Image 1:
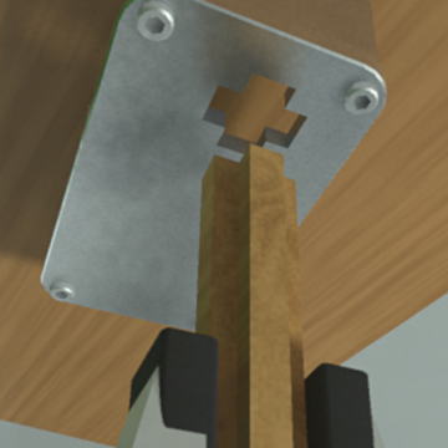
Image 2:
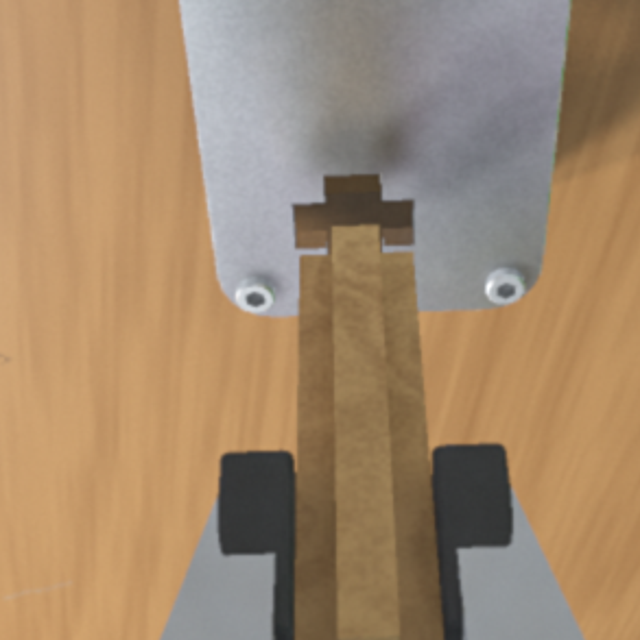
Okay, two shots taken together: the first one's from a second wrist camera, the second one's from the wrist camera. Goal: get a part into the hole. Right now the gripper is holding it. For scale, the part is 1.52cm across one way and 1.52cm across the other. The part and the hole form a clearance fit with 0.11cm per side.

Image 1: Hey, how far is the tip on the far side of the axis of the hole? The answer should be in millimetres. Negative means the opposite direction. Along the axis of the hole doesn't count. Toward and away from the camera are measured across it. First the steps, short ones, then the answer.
Image 1: tip at (248, 177), hole at (254, 118)
Image 2: tip at (356, 268), hole at (354, 224)
Let g be the gap along the axis, d the offset away from image 1's camera, and s the offset to the right in image 1
s ≈ -1.1 mm
In image 1 it looks 9.6 mm out along the axis: 0.66 g + 0.76 d = 9.6
In image 2 it looks 5.8 mm out along the axis: 0.62 g - 0.72 d + 0.32 s = 5.8
Solving: g = 12.2 mm, d = 2.0 mm
So: 2.0

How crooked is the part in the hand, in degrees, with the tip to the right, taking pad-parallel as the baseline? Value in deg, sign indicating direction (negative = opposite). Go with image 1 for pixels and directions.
0

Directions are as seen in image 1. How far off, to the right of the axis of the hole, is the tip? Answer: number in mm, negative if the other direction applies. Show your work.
Tip at (248, 177), hole at (254, 118)
Gap along the axis ≈ 12.3 mm
Pushed straight in, it lands at (248, 127)
Its miss has a component of 5.9 px to the left
Scale that way ≈ 5.51 px/mm
Offset = 5.9 / 5.51 = 1.1 mm
So: -1.1
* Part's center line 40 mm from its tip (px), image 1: (248, 376)
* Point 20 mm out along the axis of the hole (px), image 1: (255, 201)
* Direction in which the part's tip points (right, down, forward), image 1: [0.00, -0.87, 0.50]
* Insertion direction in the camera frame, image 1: [0.00, -0.87, 0.50]
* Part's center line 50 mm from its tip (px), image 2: (366, 563)
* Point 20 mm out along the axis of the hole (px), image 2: (357, 319)
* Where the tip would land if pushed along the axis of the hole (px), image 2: (354, 211)
